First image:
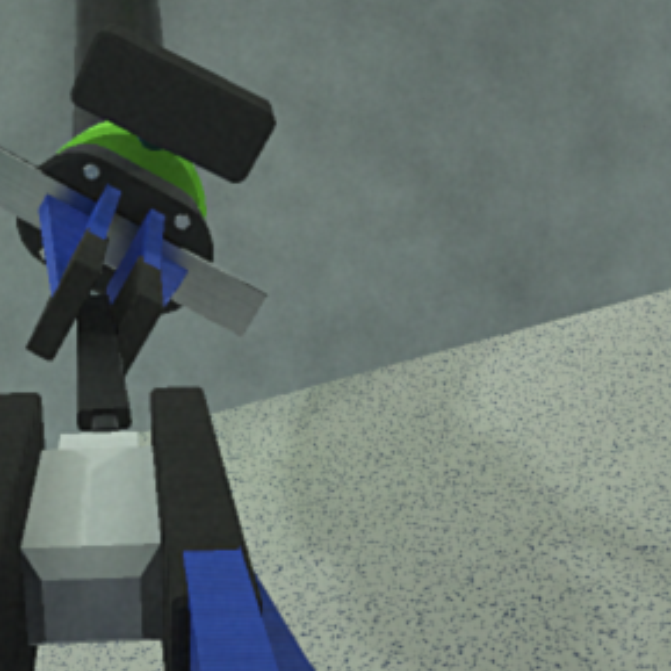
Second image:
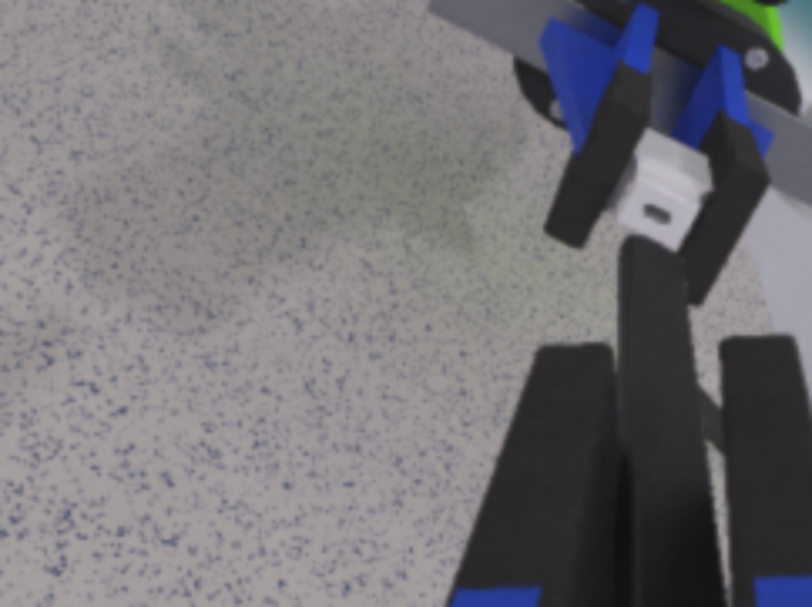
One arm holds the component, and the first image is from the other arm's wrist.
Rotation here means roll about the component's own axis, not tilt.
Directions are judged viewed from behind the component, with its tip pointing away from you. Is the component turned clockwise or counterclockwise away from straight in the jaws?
Clockwise
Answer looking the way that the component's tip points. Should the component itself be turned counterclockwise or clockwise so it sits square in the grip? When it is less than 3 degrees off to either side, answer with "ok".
Counterclockwise
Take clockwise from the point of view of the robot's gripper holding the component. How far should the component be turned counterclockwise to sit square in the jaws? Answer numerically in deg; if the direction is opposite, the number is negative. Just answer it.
31
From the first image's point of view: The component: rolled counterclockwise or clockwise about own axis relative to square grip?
Counterclockwise
